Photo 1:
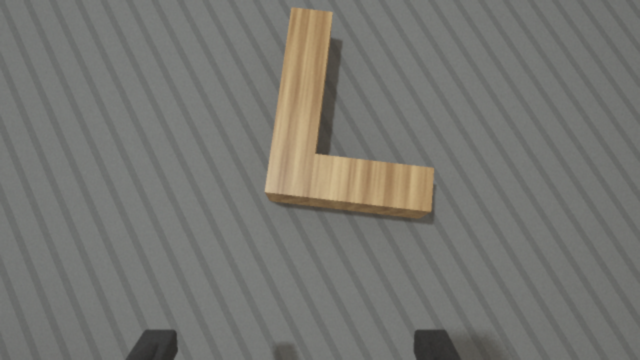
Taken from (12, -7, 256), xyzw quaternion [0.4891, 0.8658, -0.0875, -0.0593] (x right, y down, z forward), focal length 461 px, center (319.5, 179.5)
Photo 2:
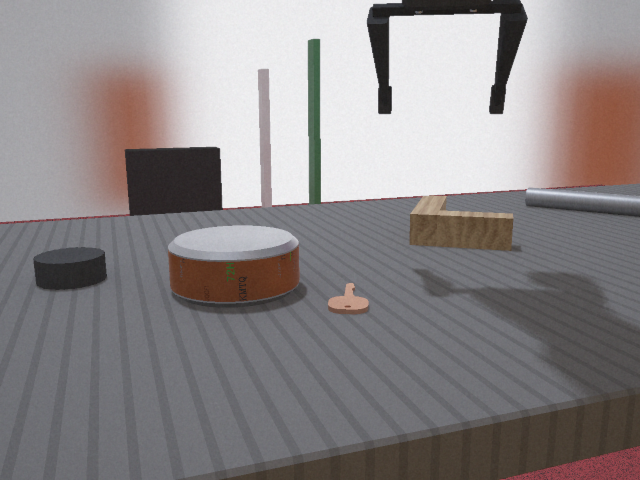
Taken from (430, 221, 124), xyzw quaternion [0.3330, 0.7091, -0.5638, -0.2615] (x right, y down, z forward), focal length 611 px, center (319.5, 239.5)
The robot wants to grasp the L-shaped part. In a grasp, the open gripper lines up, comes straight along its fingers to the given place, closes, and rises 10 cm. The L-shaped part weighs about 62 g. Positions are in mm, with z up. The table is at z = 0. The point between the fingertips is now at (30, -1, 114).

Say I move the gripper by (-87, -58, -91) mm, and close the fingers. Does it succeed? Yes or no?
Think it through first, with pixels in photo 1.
Open fingertips: (230, 112) and (360, 113)
Their height above the table: 22 mm
Way in: clear.
The fingers overlap it by 7 mm from their tips.
Width at the pads: 23 mm
Once gripped, the pads press on it about 5° from head-on.
Weight: about 62 g
Center of mass: (325, 136)
The pads can hold that.
Answer: Yes
